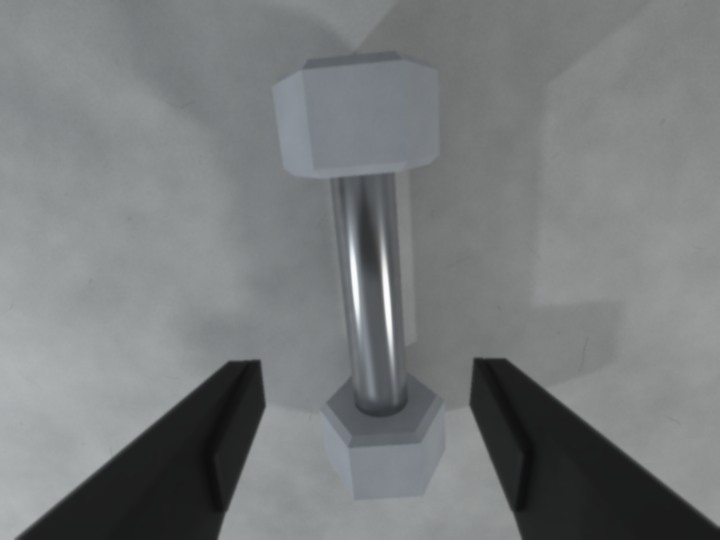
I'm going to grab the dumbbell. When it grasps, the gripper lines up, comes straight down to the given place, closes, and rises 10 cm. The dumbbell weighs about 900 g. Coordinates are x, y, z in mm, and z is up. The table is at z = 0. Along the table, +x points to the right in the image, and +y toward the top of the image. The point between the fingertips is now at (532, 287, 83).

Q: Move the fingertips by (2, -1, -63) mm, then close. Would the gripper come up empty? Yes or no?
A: No
